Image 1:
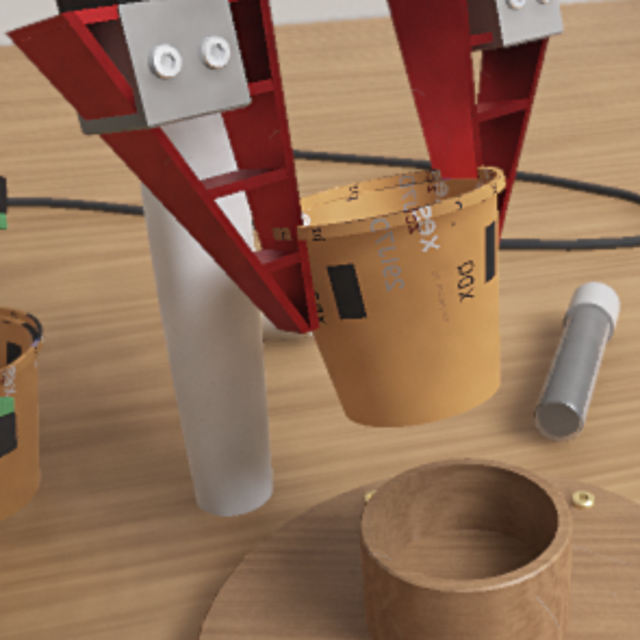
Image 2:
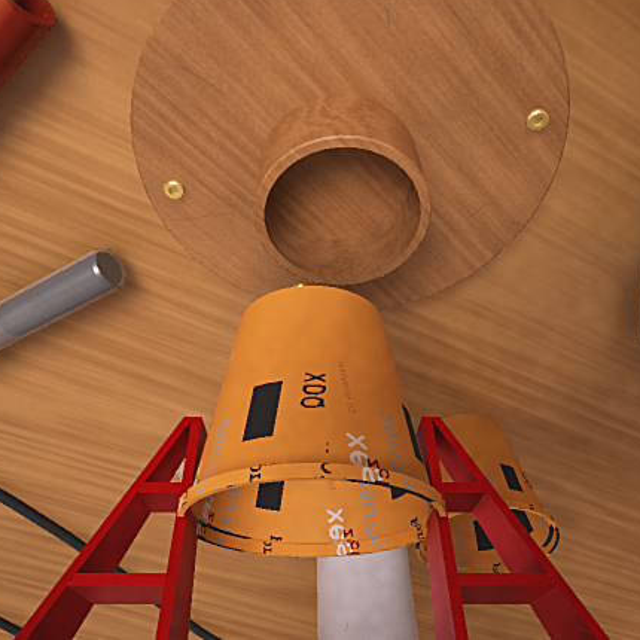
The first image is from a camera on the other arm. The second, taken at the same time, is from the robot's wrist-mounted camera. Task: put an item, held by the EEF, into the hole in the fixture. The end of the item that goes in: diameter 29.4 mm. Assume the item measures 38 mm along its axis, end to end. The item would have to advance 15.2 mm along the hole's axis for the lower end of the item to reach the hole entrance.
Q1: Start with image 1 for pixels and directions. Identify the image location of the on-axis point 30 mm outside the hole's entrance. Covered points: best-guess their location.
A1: (461, 367)
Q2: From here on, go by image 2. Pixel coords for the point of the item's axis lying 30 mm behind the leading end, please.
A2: (311, 475)
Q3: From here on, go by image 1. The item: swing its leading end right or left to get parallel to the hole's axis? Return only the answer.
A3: left
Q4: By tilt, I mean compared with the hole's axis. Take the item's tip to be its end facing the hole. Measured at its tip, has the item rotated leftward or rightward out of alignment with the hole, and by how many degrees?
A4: Rightward, 8.7°
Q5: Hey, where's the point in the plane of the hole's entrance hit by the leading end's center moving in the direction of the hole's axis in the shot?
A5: (425, 463)
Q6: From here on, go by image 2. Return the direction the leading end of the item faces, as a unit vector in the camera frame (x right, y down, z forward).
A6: [0.00, -0.77, 0.64]
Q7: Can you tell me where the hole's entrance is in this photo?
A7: (342, 217)
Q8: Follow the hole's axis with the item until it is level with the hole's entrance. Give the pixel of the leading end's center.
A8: (311, 281)
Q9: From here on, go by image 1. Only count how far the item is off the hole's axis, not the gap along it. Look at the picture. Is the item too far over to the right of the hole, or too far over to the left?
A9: left
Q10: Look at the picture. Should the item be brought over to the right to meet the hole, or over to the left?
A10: right
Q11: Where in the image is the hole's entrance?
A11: (465, 517)
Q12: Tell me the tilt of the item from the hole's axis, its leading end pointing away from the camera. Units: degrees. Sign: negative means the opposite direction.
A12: -9.8
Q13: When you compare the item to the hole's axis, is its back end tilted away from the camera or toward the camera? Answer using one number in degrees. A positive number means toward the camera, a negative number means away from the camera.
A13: -9.8
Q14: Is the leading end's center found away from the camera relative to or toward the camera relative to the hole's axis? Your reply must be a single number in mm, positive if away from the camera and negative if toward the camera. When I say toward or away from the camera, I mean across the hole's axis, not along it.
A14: +17.0
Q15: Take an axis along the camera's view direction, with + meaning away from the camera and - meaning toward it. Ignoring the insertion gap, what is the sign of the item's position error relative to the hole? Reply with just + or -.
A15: +
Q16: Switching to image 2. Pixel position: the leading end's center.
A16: (311, 328)
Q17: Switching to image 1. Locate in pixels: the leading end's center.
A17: (422, 394)
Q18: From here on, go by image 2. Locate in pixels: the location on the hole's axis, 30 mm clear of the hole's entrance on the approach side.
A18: (350, 316)
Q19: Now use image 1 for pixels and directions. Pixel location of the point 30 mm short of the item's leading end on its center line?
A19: (390, 238)
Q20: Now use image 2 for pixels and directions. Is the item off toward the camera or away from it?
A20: away
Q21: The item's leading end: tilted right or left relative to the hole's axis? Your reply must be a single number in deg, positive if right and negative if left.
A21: +0.8
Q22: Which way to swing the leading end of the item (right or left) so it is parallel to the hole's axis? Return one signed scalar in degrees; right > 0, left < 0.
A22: -0.8
